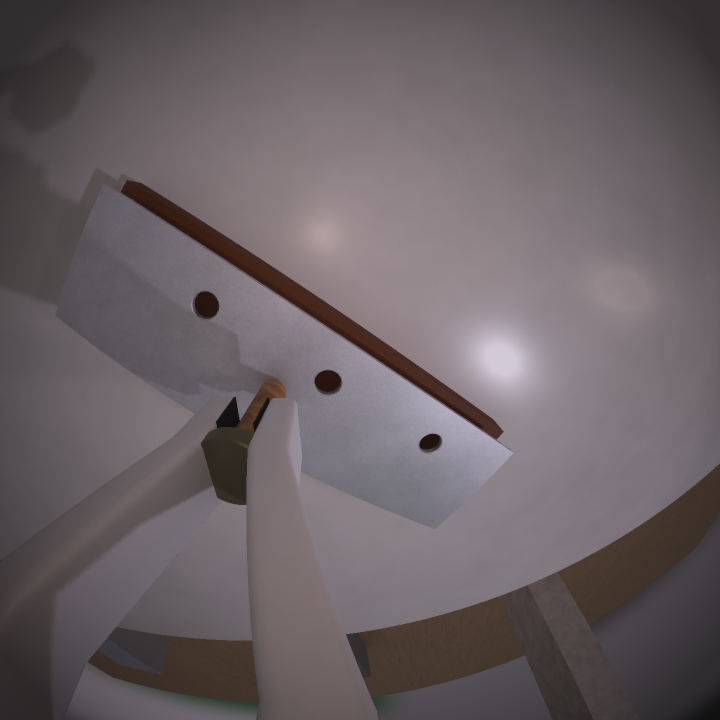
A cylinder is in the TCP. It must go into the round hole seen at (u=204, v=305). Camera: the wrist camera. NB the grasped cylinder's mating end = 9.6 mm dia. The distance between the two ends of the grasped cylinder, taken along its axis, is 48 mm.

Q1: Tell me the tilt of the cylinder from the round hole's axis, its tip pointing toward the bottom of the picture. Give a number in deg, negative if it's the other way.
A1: 1

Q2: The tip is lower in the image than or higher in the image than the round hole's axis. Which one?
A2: lower

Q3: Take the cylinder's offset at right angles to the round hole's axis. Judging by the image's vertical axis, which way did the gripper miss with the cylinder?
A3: Down

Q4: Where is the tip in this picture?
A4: (273, 392)

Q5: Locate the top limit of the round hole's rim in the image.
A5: (203, 291)

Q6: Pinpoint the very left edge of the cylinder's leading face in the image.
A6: (261, 391)

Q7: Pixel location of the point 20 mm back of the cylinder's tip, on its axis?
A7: (258, 419)

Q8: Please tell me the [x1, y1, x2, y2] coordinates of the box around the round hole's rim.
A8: [192, 291, 218, 319]

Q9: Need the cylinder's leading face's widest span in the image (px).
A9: 26

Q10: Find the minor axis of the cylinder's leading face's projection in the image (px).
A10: 23

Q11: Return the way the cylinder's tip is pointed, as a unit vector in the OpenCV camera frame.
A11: [0.00, -0.34, 0.94]

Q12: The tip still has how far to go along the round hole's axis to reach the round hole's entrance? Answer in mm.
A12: 1.5 mm

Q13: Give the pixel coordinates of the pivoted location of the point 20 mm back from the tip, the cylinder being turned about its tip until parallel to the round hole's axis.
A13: (265, 420)

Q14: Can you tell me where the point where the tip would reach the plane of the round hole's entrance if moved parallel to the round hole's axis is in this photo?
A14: (273, 390)
